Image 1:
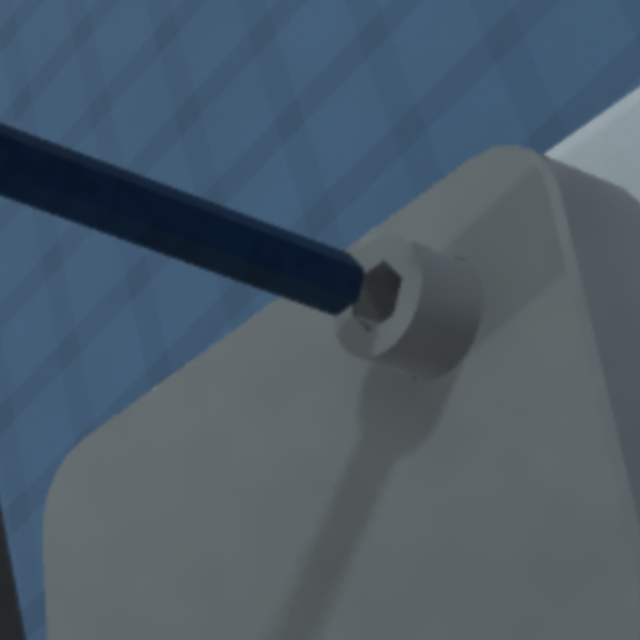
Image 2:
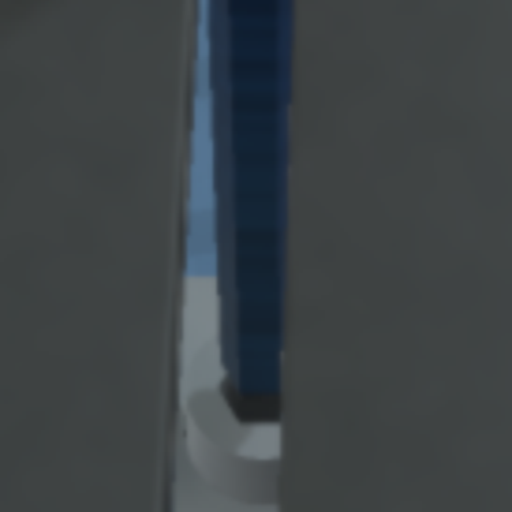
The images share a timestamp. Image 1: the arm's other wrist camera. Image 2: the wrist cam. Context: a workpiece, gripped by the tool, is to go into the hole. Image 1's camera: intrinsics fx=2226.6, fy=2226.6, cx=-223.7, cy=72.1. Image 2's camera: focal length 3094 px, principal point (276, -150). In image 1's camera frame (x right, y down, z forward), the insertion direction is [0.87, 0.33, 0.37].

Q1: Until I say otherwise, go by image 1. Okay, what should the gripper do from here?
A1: It's lined up and straight, so push it straight in.
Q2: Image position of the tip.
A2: (346, 286)
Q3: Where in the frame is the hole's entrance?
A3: (376, 295)
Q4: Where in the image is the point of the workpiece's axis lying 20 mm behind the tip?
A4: (64, 182)
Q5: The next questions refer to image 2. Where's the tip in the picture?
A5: (260, 365)
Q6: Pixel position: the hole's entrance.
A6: (263, 387)
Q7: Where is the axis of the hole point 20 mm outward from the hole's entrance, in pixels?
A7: (263, 160)
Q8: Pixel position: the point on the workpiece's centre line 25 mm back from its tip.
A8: (255, 64)
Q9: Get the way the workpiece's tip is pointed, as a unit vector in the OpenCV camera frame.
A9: [0.00, 0.63, 0.78]
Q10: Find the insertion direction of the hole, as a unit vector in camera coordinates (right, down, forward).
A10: [0.00, 0.63, 0.78]
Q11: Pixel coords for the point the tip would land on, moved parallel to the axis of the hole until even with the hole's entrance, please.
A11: (260, 387)
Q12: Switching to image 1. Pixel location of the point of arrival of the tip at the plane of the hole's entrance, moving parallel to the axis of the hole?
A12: (374, 296)
